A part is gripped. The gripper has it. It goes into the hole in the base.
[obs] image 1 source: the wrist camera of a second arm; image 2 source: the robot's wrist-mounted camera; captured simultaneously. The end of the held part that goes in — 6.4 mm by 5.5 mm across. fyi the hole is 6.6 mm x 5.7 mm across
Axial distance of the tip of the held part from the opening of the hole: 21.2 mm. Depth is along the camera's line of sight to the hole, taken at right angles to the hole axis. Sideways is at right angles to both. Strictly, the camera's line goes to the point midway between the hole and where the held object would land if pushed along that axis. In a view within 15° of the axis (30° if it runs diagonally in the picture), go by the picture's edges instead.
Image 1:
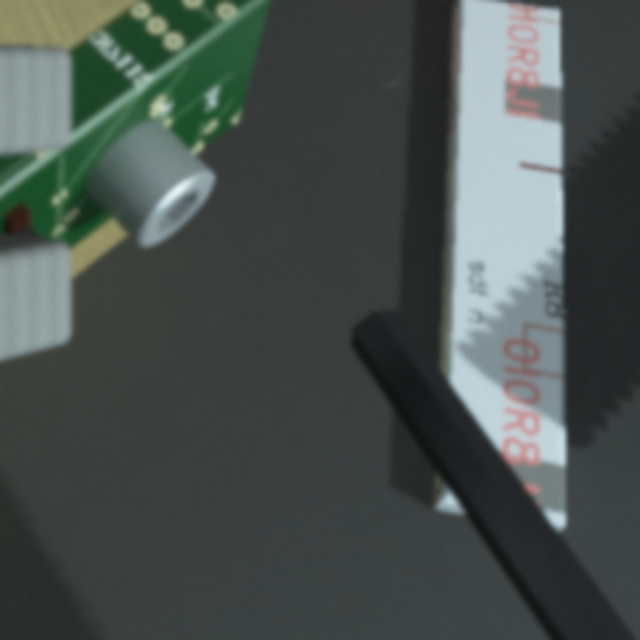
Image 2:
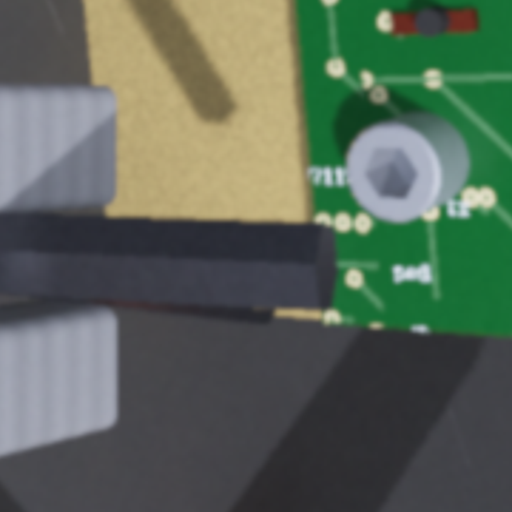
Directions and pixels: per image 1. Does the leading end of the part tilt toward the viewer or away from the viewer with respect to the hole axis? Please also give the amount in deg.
away, 20°
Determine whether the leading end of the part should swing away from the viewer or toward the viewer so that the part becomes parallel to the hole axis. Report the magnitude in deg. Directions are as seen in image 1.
toward, 20°
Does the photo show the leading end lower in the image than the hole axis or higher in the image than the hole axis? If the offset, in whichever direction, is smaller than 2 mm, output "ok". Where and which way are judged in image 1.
higher
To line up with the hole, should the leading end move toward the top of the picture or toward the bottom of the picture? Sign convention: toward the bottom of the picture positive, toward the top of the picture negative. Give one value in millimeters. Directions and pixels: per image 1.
6.0
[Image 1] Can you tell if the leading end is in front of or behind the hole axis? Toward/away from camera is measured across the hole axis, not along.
behind
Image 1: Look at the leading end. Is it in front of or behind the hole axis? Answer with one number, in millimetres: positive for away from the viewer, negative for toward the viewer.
9.5
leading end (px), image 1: (372, 325)
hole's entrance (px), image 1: (178, 211)
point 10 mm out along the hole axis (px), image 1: (243, 278)
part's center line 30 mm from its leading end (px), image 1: (548, 576)
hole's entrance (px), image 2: (390, 173)
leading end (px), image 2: (255, 297)
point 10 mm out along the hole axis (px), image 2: (351, 190)
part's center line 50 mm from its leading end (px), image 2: (80, 266)
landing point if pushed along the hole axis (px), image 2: (345, 251)
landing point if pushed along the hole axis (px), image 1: (232, 189)
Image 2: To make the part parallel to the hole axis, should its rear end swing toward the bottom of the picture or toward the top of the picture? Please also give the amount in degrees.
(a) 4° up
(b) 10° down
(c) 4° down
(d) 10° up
b
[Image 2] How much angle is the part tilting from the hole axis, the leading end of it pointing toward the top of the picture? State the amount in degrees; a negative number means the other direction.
-10
